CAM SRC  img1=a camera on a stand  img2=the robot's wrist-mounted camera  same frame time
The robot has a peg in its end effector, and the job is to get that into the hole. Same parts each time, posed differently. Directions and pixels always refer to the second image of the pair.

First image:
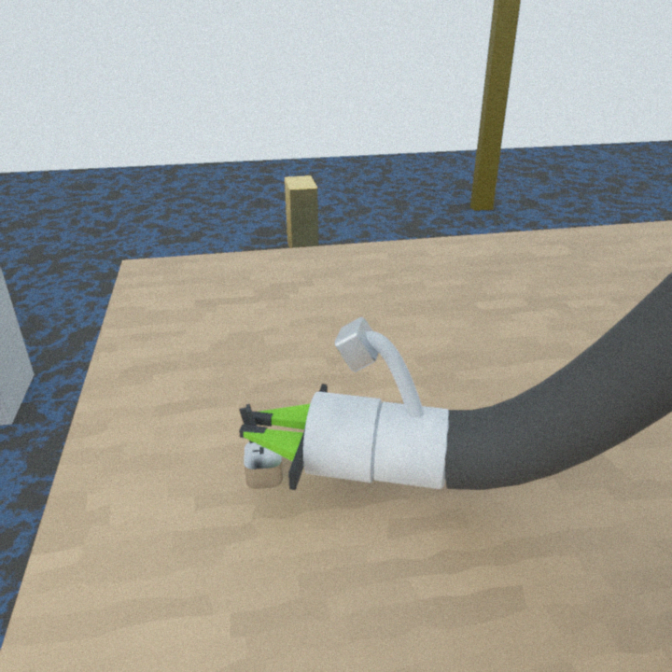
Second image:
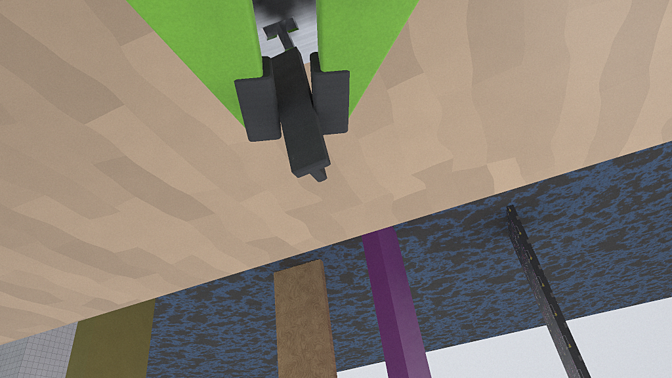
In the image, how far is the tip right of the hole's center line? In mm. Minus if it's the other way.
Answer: 0.7
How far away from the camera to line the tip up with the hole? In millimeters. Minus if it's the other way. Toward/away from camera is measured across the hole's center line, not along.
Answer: -1.9
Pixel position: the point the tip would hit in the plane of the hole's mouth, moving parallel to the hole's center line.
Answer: (286, 41)

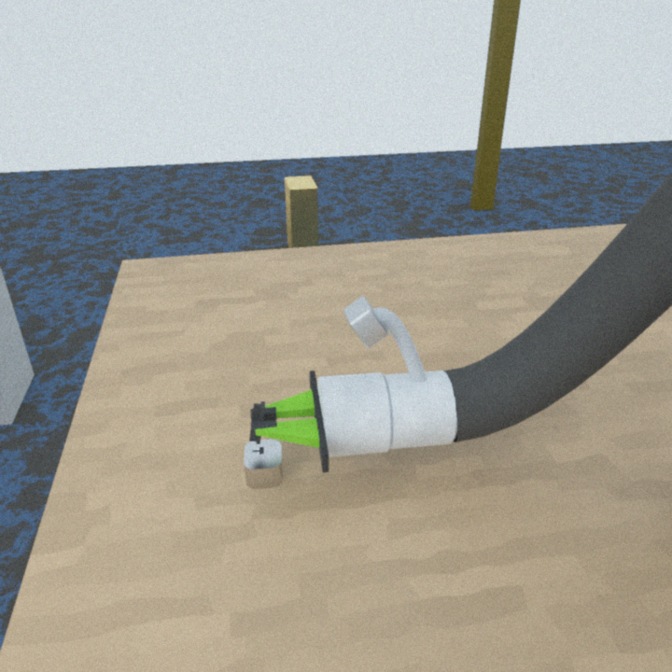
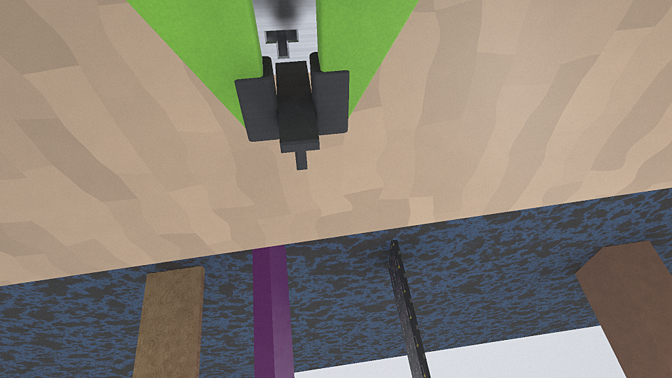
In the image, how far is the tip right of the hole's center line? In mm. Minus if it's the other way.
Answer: 2.3
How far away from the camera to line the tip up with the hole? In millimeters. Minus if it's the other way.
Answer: -2.4
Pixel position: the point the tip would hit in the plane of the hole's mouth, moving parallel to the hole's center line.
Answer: (289, 49)

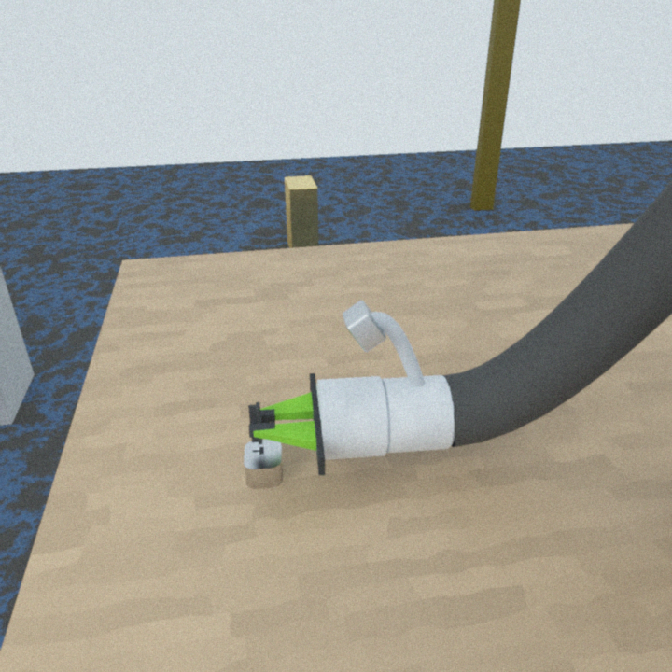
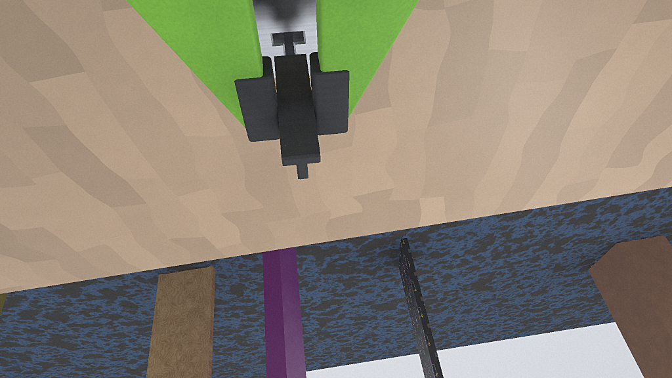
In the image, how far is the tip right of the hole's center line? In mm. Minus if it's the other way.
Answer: 0.0
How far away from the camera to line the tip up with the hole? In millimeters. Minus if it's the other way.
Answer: 0.0
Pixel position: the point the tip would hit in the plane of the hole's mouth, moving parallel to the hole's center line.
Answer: (289, 47)

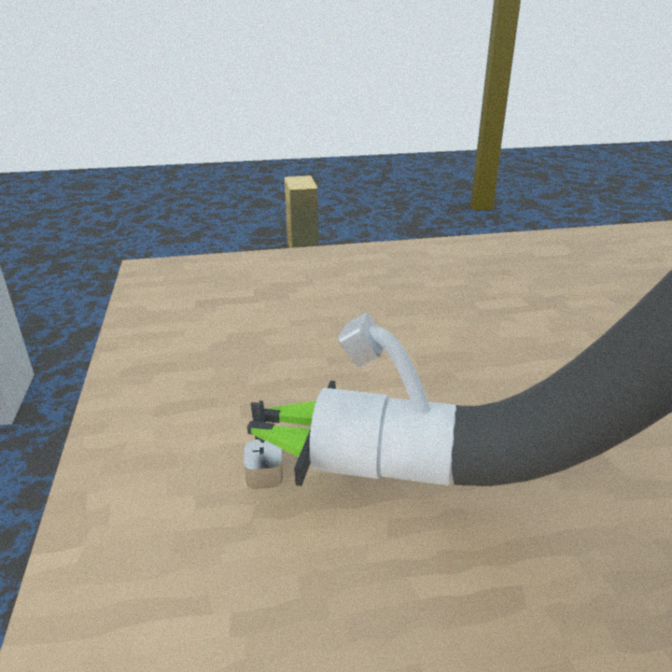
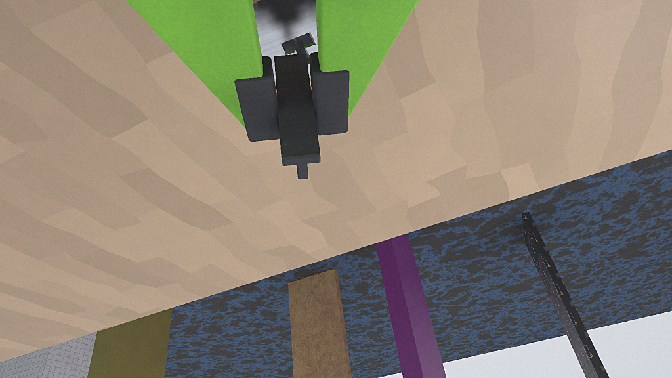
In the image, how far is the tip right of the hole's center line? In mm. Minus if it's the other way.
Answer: -3.9
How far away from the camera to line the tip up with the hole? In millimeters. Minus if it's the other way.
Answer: 2.2
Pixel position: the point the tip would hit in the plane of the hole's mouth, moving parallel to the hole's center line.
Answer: (289, 47)
